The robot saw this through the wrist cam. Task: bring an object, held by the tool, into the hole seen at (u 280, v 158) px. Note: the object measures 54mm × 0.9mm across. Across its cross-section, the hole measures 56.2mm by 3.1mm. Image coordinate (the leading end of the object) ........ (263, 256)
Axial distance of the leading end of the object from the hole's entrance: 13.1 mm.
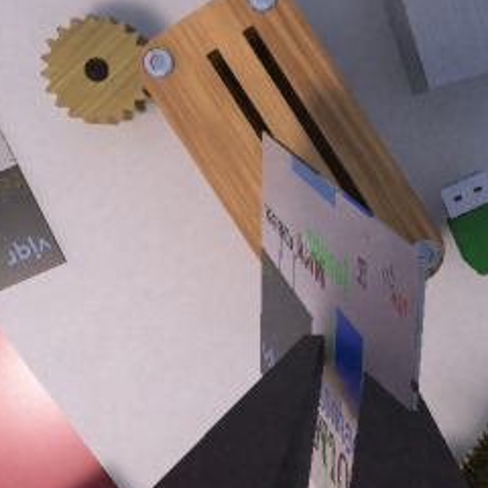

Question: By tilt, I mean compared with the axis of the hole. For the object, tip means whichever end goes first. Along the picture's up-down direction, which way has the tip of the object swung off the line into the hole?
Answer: Upward
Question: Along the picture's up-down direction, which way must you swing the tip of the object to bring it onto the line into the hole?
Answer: Downward
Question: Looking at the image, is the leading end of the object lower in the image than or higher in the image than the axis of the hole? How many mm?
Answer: 21.2 mm lower
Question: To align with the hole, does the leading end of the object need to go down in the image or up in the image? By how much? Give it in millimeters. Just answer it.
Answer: 21.2 mm up
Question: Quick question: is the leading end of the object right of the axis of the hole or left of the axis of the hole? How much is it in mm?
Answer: 3.0 mm left
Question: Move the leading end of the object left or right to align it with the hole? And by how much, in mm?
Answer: 3.0 mm right
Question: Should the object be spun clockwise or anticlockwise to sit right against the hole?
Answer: anticlockwise
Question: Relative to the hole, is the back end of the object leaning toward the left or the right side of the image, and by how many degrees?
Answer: Toward the right side, 16 degrees
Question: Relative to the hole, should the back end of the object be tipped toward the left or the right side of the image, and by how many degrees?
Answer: Toward the left side, 16 degrees
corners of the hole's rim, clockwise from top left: (205, 55), (216, 47), (352, 258), (341, 265)
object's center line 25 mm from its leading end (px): (291, 296)
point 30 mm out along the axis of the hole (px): (270, 154)
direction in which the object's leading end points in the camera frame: [-0.33, -0.30, 0.90]
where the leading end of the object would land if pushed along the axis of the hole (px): (267, 251)
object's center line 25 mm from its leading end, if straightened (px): (251, 268)
